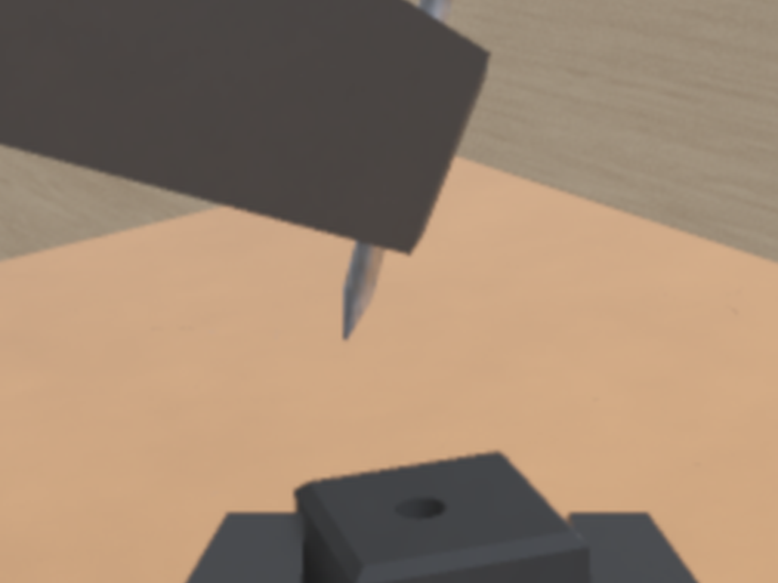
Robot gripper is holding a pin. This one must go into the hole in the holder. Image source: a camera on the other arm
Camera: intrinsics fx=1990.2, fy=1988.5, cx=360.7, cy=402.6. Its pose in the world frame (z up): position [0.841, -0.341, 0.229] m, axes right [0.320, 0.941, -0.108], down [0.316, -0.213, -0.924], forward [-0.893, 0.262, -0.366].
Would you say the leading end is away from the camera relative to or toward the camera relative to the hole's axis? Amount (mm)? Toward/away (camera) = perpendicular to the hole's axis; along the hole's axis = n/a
1 mm toward
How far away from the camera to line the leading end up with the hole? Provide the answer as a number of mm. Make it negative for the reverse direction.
+1
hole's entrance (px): (421, 508)
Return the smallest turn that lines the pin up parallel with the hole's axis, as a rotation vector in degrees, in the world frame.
[21, 5, 0]
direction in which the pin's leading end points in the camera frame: [-0.26, 0.95, 0.16]
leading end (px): (345, 340)
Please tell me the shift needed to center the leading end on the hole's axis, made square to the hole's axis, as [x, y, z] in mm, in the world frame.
[0.8, 5.4, -0.3]
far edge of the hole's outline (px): (420, 497)
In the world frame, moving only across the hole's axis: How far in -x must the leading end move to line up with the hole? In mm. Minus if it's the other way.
-1
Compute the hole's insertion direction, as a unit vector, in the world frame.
[-0.01, -0.05, -1.00]
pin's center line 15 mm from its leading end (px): (394, 157)
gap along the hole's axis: 15 mm
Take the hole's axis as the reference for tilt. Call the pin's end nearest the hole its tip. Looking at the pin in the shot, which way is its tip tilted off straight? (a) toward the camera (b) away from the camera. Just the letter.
a
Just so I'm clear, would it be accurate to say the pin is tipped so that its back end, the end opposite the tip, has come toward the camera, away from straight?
No
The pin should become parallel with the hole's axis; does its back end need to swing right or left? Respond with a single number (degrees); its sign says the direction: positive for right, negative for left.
-18
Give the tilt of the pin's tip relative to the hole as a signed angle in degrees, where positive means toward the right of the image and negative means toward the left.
-18°
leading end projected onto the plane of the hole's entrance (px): (355, 516)
